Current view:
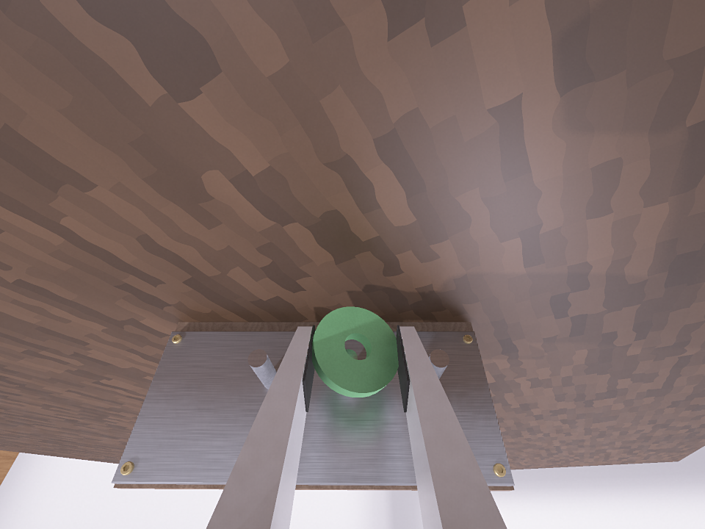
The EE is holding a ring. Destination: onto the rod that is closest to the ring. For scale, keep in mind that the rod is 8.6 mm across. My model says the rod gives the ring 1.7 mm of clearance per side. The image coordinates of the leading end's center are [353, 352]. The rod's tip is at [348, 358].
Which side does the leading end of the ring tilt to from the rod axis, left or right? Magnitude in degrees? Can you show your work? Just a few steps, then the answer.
Leading end at [353, 352]
10 mm back along its center line: [360, 342]
If it were straight, that would be at [353, 342]
The difference has a component of 7.5 px right
At about 2.42 px/mm, that's 7.5 / 2.42 = 3.1 mm
Its tail end leans asin(3.1 / 10) = 18° that way, so its leading end points left
=> 18° left
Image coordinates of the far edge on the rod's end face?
[347, 349]
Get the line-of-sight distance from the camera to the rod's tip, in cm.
14.8 cm
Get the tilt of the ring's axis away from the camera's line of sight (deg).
29
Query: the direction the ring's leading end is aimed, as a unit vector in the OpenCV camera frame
[-0.30, 0.60, 0.74]
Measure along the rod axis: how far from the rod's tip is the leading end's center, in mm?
5.9 mm
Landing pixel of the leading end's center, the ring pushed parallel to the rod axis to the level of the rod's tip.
[353, 357]
